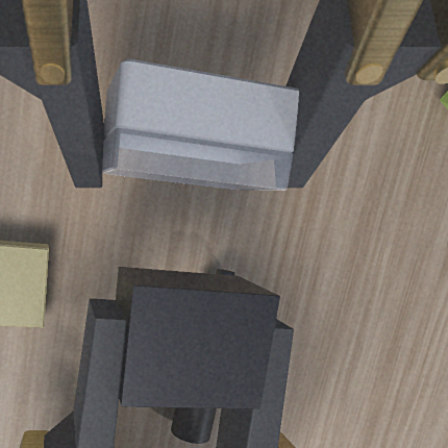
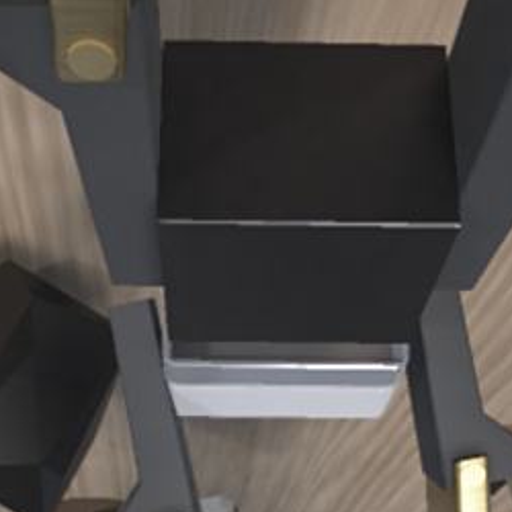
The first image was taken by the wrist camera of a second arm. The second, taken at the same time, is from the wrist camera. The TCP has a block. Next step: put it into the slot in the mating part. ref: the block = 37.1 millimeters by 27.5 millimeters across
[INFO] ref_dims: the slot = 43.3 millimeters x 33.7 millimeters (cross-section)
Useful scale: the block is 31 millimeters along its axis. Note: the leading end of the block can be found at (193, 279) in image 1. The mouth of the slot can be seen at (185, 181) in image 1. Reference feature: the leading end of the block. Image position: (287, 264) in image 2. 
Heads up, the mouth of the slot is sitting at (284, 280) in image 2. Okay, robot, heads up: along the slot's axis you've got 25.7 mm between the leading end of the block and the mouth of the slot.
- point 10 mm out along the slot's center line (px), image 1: (181, 217)
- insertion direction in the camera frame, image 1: [0.11, -0.97, -0.23]
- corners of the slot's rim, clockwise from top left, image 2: (172, 201), (394, 205), (403, 362), (168, 359)
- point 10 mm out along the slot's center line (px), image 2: (289, 249)
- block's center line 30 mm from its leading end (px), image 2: (306, 133)
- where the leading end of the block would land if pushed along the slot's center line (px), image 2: (275, 341)
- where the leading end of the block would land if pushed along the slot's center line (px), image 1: (206, 181)
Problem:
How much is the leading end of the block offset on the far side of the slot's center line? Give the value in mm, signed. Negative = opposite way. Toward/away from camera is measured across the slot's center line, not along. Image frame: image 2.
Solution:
-13.1
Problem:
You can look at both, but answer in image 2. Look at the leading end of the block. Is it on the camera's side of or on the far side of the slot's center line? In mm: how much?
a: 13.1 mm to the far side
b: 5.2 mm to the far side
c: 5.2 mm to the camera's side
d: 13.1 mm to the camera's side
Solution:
d
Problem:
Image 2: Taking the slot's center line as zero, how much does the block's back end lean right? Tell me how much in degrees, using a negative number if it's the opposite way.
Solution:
0
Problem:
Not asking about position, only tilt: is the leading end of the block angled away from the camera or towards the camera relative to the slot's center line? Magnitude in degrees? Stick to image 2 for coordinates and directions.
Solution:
0°
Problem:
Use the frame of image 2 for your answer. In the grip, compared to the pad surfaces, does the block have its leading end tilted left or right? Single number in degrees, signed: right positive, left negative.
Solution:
0
